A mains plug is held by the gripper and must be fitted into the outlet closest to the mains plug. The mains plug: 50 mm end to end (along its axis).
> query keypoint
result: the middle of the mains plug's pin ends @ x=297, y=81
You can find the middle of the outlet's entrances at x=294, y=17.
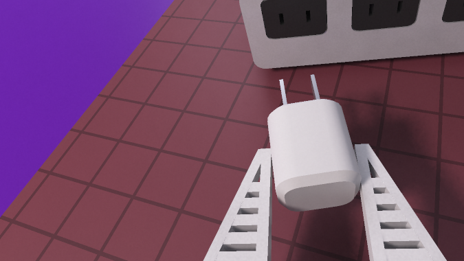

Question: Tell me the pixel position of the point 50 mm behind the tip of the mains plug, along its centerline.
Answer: x=319, y=196
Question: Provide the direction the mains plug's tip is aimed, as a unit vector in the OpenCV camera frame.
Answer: [-0.10, -0.78, 0.62]
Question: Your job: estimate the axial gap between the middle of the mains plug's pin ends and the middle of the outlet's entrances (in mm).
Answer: 38.0 mm
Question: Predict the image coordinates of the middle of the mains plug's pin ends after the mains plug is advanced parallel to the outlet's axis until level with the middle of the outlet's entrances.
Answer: x=295, y=23
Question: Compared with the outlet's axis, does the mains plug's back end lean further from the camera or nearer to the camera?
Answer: further
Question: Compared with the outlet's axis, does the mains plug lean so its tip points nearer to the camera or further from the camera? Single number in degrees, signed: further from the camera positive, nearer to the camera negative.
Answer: -2
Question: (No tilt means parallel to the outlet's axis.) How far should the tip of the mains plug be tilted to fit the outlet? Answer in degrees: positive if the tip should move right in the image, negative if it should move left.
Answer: +7°
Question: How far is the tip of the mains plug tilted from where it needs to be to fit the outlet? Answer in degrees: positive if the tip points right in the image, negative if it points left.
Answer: -7°
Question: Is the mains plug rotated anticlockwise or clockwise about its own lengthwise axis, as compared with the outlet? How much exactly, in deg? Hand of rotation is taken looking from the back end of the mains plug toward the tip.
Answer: clockwise, 1 deg
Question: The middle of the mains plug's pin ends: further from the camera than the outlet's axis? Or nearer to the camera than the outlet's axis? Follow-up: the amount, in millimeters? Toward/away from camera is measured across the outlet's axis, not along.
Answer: further, 3.4 mm
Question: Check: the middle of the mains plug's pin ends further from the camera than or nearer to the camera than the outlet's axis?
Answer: further
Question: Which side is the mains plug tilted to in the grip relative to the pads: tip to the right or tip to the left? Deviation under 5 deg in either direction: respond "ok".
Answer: left
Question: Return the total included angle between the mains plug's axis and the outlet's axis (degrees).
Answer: 7 deg
